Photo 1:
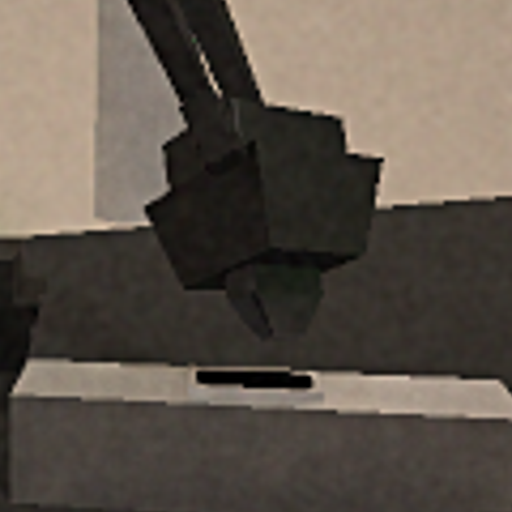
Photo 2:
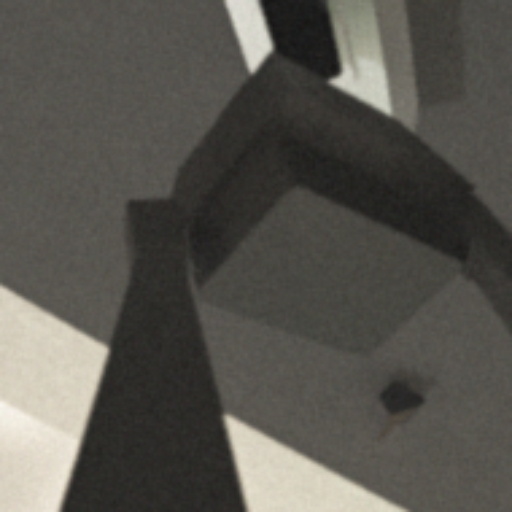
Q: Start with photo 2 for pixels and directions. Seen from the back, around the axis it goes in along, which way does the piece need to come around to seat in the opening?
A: Clockwise

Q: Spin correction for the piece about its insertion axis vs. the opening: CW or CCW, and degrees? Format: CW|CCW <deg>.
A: CW 42

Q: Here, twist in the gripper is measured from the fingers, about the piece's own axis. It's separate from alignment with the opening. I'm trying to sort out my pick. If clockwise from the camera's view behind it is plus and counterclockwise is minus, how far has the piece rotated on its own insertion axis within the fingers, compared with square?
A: 28°

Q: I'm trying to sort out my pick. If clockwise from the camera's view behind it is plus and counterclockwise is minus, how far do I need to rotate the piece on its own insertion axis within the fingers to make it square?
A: -28°

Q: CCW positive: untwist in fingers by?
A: +28°

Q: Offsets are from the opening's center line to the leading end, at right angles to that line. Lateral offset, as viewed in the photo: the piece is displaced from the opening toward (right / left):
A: Left

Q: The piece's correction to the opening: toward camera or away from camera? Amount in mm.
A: Toward camera, 7 mm.

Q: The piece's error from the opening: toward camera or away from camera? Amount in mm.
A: Away from camera, 7 mm.

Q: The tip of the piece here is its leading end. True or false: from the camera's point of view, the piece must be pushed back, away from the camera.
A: False

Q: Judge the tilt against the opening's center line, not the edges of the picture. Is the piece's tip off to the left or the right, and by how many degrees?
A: The left, 21°

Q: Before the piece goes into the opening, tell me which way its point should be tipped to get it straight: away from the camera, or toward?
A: Toward

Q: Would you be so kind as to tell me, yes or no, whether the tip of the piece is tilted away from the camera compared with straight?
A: Yes
